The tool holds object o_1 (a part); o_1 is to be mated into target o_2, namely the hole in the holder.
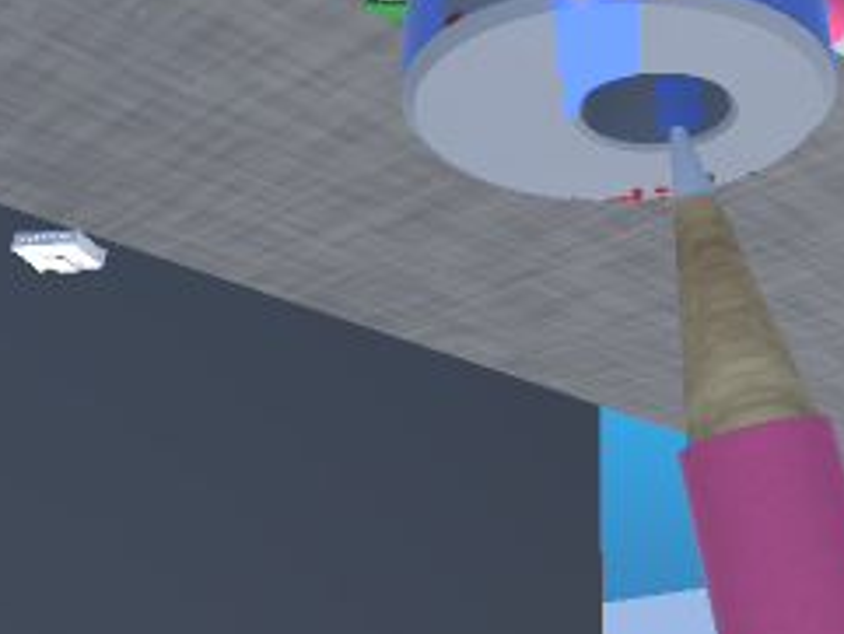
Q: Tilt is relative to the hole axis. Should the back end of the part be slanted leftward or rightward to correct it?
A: It should be slanted leftward.

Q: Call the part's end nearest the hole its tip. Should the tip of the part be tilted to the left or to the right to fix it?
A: The tip should be tilted to the right.

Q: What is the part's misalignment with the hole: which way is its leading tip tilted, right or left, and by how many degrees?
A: Left, 10 degrees

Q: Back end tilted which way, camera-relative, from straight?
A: Away from the camera.

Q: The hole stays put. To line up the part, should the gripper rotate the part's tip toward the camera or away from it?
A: Rotate the tip 3° away from the camera.

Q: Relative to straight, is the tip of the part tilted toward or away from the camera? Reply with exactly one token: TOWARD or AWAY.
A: TOWARD

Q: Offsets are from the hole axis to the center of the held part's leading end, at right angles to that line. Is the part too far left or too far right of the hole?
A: right

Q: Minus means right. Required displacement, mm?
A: 2 mm

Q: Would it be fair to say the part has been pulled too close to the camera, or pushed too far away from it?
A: pushed

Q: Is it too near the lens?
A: No

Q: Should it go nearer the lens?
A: Yes
